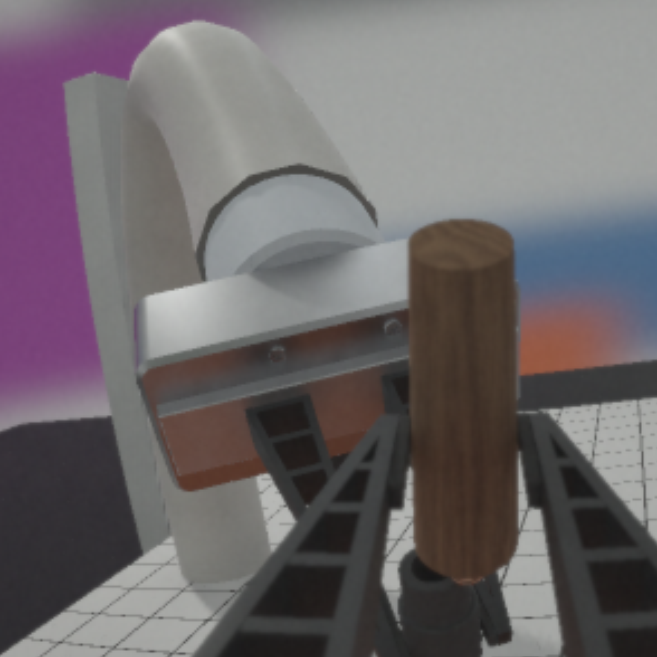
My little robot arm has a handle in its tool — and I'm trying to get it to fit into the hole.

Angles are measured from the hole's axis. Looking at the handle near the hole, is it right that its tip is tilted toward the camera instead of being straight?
No

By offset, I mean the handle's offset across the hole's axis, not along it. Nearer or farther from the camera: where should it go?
farther

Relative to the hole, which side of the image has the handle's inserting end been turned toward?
Left

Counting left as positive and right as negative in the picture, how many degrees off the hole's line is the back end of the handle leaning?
-2°

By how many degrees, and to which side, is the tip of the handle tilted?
2° to the left

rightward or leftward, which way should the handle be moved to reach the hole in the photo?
leftward

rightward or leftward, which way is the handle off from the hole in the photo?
rightward

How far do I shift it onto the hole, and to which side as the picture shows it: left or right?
6.7 mm to the left
